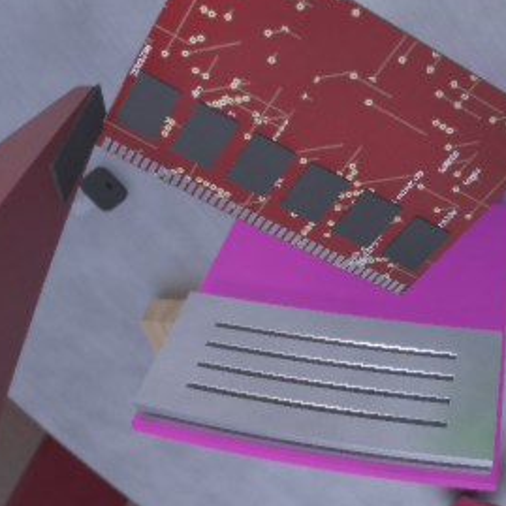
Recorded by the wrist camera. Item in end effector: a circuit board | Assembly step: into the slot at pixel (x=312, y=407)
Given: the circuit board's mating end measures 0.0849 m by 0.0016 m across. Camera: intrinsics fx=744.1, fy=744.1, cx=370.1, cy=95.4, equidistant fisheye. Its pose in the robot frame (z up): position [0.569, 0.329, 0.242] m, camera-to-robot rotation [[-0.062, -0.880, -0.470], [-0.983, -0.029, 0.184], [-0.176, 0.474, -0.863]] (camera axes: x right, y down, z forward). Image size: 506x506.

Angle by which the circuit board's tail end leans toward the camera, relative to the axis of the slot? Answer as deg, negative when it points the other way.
9
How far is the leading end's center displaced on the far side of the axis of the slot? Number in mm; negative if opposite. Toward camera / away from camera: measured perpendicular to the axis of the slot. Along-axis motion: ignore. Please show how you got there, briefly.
Leading end at (253, 224), slot at (312, 407)
Gap along the axis ≈ 83.0 mm
Pushed straight in, it lands at (282, 430)
Its miss has a component of 20.1 px toward the camera
Scale that way ≈ 2.49 px/mm
Offset = 20.1 / 2.49 = 8.1 mm
So: -8.1
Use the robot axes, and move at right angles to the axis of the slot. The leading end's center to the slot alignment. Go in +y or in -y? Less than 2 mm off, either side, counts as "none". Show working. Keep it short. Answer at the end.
Move right ≈ 10.3 mm, along [-0.05, -0.94, -0.34]
Move away from the camera ≈ 8.1 mm, along [0.02, 0.34, -0.94]
y: 10.3 × -0.94 + 8.1 × 0.34 = -6.9 mm
So: -y
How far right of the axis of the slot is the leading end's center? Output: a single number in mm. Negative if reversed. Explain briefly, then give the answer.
Leading end at (253, 224), slot at (312, 407)
Gap along the axis ≈ 83.0 mm
Pushed straight in, it lands at (282, 430)
Its miss has a component of 32.8 px left
Scale that way ≈ 3.19 px/mm
Offset = 32.8 / 3.19 = 10.3 mm
So: -10.3
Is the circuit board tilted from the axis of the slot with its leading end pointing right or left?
left
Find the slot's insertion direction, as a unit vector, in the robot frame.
[-1.00, 0.06, 0.00]
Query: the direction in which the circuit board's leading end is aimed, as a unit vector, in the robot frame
[-0.80, 0.60, 0.05]
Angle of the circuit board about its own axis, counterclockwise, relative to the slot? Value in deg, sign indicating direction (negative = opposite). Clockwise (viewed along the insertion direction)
11
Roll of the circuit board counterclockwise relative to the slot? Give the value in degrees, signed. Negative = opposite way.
11
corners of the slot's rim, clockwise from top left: (192, 382), (442, 421), (441, 427), (190, 387)
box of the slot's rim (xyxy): [190, 382, 442, 427]
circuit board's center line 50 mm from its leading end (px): (369, 71)
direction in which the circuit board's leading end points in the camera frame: [-0.55, 0.71, 0.44]
